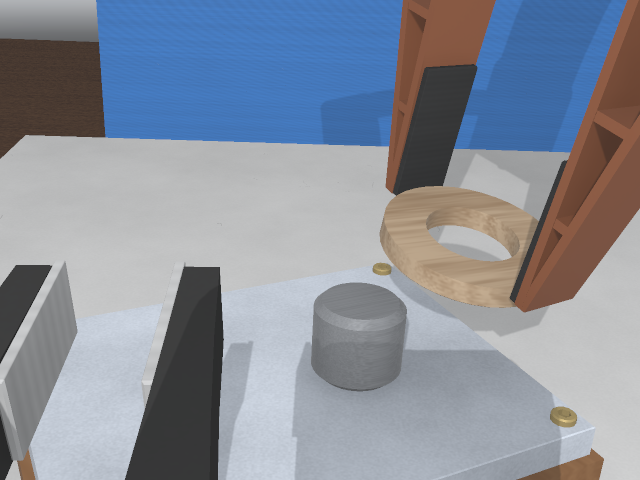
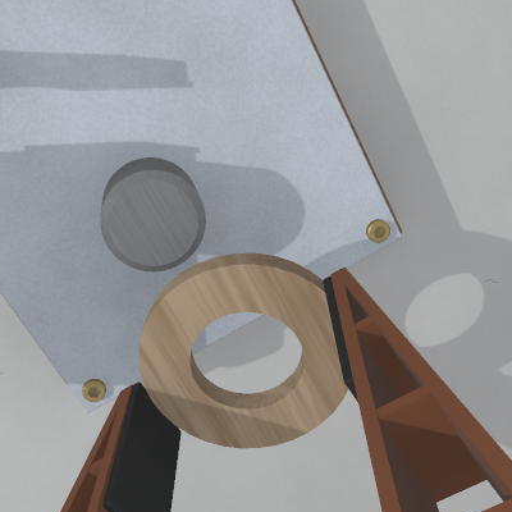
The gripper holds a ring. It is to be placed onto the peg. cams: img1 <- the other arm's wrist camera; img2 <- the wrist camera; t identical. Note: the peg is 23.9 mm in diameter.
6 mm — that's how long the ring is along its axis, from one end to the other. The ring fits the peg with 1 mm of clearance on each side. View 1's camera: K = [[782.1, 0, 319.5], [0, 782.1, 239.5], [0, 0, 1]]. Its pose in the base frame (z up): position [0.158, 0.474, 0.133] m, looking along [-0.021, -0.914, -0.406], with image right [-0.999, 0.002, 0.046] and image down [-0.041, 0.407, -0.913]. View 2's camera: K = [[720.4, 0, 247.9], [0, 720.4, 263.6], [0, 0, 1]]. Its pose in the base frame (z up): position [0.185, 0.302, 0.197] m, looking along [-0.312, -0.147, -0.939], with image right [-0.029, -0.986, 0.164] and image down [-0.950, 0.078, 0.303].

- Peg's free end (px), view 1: [360, 300]
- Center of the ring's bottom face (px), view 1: [466, 251]
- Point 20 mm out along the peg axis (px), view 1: [366, 228]
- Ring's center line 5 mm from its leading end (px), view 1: [471, 236]
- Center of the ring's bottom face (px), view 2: [247, 347]
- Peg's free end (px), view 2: [154, 224]
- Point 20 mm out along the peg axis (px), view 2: [158, 249]
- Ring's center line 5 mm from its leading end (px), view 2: [247, 359]
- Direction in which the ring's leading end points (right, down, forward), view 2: [0.00, -0.43, 0.90]
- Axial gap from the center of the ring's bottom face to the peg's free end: 6.1 mm
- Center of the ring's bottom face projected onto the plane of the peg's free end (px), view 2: [243, 337]
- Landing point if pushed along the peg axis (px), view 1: [463, 271]

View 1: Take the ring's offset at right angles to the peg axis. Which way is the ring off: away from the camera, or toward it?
away

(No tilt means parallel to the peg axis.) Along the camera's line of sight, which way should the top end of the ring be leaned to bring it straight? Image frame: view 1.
Away from the camera

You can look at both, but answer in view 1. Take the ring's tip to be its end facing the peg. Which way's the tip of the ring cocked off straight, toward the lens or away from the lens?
Away

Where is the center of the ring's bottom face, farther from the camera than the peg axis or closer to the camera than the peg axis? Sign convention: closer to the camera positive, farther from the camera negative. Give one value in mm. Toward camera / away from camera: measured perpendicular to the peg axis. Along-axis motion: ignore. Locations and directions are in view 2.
-33.4

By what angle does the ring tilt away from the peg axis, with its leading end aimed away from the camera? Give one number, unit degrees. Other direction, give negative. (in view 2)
-5

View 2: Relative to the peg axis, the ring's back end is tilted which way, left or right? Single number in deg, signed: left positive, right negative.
11
